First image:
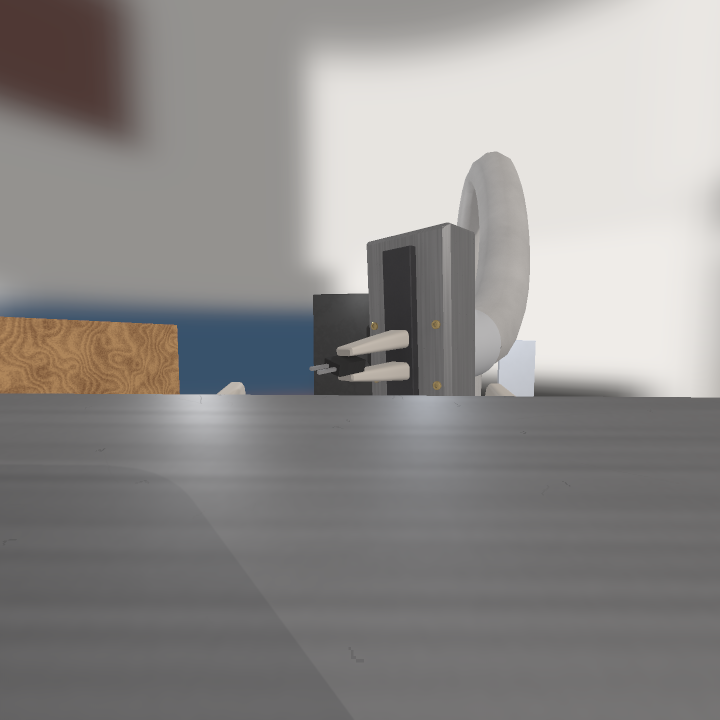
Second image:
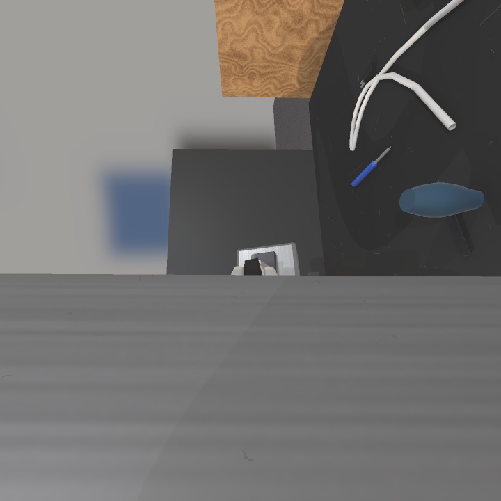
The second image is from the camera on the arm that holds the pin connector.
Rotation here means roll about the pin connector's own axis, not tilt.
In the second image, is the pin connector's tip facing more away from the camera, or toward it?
Away
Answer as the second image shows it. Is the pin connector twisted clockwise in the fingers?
No
